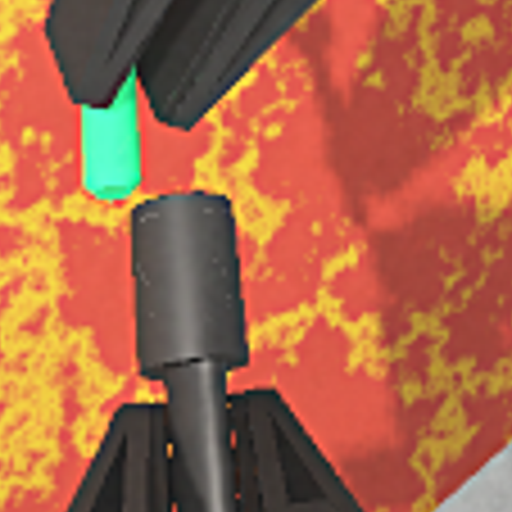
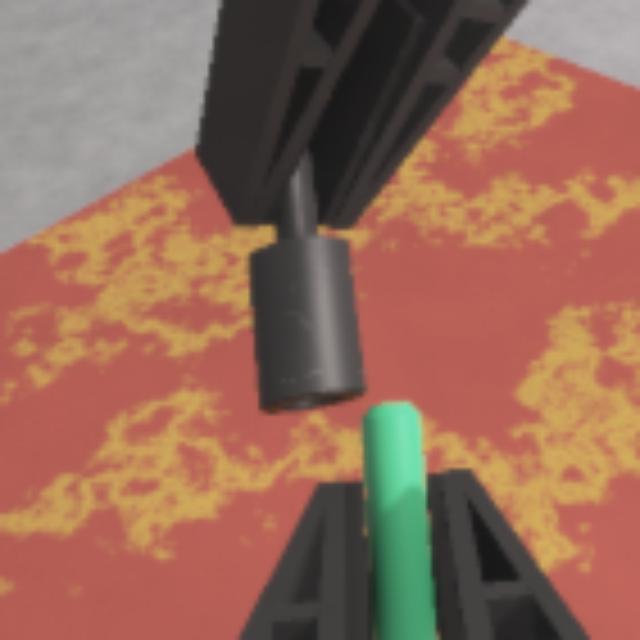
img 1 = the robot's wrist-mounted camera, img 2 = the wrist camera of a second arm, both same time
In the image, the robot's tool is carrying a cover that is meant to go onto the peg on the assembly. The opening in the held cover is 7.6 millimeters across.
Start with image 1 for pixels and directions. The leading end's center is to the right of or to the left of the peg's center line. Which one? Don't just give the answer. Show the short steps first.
Leading end at (181, 206), peg at (113, 192)
Gap along the axis ≈ 0.8 mm
Pushed straight on, it lands at (180, 200)
Its miss has a component of 67.0 px to the right
Scale that way ≈ 8.34 px/mm
Offset = 67.0 / 8.34 = 8.0 mm
Answer: Right
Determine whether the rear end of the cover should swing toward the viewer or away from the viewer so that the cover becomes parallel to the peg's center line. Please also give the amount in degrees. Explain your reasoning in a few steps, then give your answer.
Leading end at (181, 206)
20 mm back along its center line: (196, 394)
If it were straight, that would be at (194, 390)
The difference has a component of 6.0 px away from the viewer
At about 2.64 px/mm, that's 6.0 / 2.64 = 2.3 mm
Its rear end leans asin(2.3 / 20) = 7° that way, so its leading end points toward the viewer
Answer: Toward, 7 deg
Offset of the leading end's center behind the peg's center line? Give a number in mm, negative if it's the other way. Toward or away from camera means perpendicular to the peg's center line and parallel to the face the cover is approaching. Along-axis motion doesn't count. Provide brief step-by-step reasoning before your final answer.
Image 1: leading end at (181, 206), peg at (113, 192)
Image 2: leading end at (313, 402), peg at (389, 403)
Let g be the gap along the axis, d the offset away from image 1's camera, and s the offset to the right in image 1
s ≈ 8.0 mm
In image 1 it looks 2.2 mm out along the axis: 0.92 g + 0.38 d - 0.01 s = 2.2
In image 2 it looks -8.8 mm across the axis (right is positive): -0.58 d - 0.81 s = -8.8
Solving: g = 0.8 mm, d = 4.0 mm
Answer: 4.0
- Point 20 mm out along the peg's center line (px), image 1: (119, 378)
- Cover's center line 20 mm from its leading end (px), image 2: (296, 229)
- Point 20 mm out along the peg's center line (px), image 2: (378, 227)
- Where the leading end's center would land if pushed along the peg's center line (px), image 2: (313, 410)
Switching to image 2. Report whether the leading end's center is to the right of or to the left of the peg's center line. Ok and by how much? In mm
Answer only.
Left, 8.8 mm
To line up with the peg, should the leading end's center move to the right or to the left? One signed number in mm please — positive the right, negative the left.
8.8
